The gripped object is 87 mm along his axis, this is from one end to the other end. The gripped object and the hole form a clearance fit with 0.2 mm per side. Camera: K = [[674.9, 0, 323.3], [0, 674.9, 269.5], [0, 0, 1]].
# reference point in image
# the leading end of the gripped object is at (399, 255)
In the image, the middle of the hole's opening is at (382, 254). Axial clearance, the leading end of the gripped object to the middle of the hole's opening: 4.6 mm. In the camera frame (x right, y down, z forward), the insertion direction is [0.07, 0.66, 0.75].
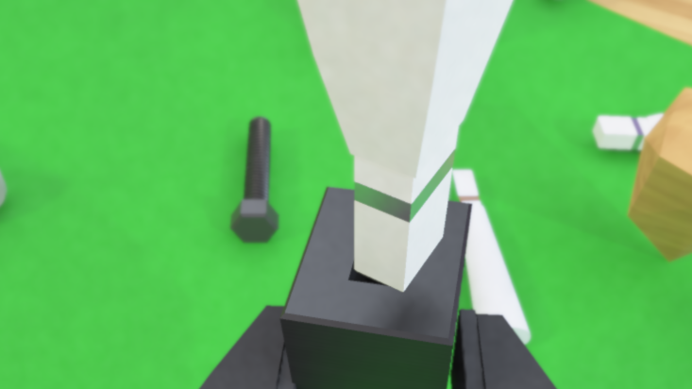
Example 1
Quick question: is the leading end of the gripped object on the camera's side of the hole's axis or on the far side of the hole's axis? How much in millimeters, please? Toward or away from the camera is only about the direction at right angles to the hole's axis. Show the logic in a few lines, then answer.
Tip at (399, 255), hole at (382, 254)
Gap along the axis ≈ 4.6 mm
Pushed straight in, it lands at (398, 289)
Its miss has a component of 35.3 px towards the camera
Scale that way ≈ 8.27 px/mm
Offset = 35.3 / 8.27 = 4.3 mm
Answer: Camera's side, 4.3 mm

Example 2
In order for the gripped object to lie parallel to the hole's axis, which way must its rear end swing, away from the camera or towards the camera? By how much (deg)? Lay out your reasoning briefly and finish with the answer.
If it were straight, the gripped object would be seen about 42° from end-on
It's seen about 42° from end-on
Its rear end leans 42 - 42 = 0°
Answer: 0°

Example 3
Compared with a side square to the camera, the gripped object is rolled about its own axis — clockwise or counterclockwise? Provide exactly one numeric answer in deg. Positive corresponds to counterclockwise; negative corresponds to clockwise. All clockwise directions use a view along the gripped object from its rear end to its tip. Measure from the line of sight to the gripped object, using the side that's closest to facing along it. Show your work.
Across its tip, its midline runs from (375, 245) to (423, 265)
Square to the camera, that would run from (372, 253) to (426, 257)
So it's rolled about 25° clockwise
Answer: -25

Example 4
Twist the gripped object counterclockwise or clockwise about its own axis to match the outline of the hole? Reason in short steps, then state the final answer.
Across its tip, its midline runs from (375, 245) to (423, 265)
Matched to the hole, that would run from (372, 251) to (426, 259)
So it's rolled about 19° clockwise
Answer: Counterclockwise
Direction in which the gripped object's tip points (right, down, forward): [0.03, 0.65, 0.76]
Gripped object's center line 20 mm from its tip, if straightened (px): (405, 38)
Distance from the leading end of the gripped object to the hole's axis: 4.5 mm
